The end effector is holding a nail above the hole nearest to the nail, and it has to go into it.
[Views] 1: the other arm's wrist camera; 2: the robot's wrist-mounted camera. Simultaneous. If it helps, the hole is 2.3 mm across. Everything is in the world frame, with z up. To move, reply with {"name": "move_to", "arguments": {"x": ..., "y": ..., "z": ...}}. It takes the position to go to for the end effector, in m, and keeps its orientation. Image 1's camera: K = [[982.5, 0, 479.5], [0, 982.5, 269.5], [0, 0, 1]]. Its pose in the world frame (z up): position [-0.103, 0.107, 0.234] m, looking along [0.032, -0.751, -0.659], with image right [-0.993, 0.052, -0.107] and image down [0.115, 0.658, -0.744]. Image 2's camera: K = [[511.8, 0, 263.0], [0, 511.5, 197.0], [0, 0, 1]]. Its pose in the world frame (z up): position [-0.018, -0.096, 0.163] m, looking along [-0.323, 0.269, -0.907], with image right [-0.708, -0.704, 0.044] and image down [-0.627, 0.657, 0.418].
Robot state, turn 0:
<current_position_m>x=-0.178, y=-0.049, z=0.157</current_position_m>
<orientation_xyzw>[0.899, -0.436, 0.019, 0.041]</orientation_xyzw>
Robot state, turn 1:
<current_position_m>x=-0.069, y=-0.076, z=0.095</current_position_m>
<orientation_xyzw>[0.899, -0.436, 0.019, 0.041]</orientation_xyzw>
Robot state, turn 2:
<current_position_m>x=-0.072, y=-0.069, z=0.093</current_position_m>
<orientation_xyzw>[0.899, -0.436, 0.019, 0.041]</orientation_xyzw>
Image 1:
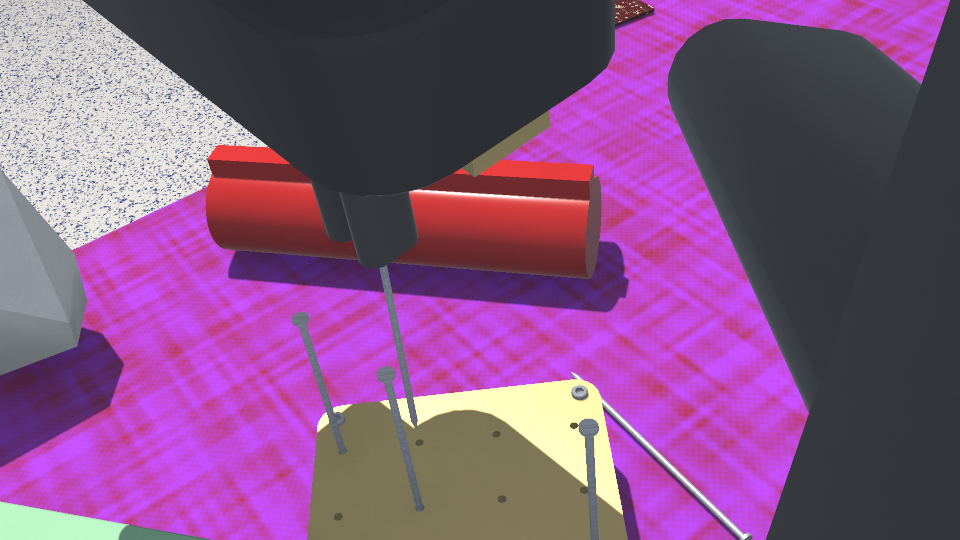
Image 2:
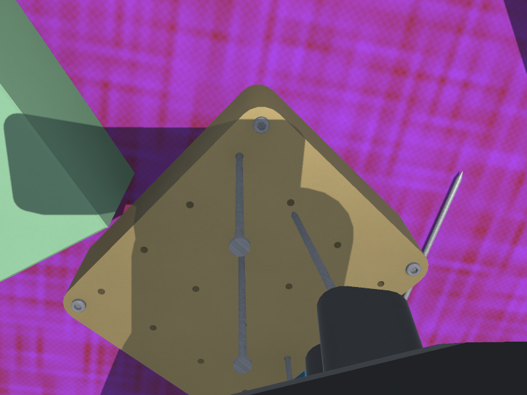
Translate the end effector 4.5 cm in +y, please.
{"name": "move_to", "arguments": {"x": -0.072, "y": -0.024, "z": 0.093}}

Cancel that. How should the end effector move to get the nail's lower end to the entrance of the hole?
{"name": "move_to", "arguments": {"x": -0.072, "y": -0.069, "z": 0.087}}

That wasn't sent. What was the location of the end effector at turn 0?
x=-0.178, y=-0.049, z=0.157
